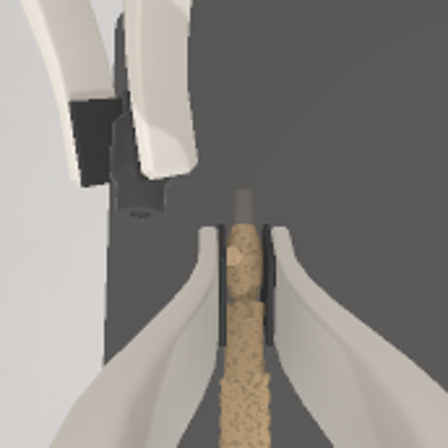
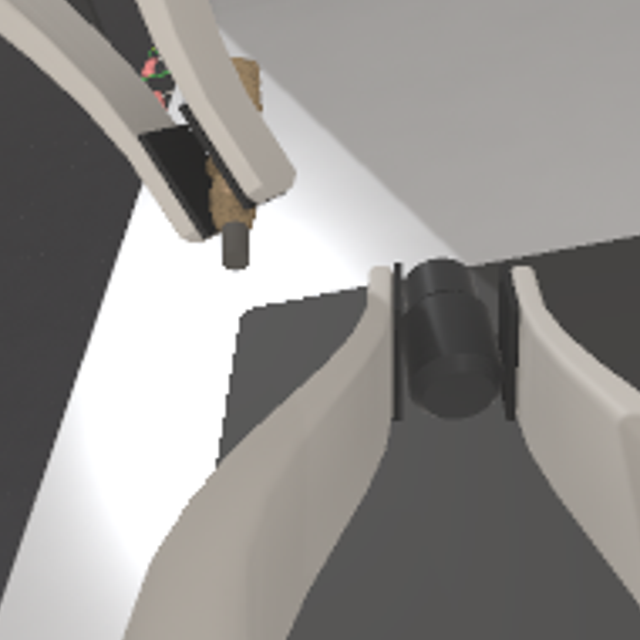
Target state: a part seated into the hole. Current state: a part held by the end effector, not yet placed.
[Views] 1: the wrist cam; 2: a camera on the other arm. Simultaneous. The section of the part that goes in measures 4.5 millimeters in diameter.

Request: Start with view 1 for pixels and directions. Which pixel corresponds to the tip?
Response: (243, 192)

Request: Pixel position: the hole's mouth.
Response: (140, 215)

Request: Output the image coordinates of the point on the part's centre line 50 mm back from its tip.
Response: (244, 440)

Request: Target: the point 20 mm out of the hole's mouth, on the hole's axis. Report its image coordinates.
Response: (136, 300)

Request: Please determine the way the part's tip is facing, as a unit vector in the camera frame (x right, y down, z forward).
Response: [0.00, -0.97, 0.26]

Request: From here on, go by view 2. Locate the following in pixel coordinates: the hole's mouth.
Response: (438, 284)

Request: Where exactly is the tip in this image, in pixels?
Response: (235, 262)

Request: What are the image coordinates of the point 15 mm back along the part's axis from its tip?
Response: (233, 201)

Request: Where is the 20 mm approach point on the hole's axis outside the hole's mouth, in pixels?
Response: (423, 205)

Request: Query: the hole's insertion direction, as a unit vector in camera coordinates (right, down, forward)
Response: [0.11, 0.72, -0.68]

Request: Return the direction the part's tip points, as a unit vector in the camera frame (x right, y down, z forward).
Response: [0.12, 0.72, -0.69]

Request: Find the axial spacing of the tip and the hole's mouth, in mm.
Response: 2.6 mm

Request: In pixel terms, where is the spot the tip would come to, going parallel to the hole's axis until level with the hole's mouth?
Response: (236, 273)

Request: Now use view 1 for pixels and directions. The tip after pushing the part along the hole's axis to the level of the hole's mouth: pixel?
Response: (243, 180)

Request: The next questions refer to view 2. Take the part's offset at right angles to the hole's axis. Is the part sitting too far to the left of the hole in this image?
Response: Yes

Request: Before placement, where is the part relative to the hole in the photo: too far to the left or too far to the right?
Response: It's too far to the left.

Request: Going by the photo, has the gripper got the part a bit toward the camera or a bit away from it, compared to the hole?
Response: A bit toward the camera, 7.0 mm.

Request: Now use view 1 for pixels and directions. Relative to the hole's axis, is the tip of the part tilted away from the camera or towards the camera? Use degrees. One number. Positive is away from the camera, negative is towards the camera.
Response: 0
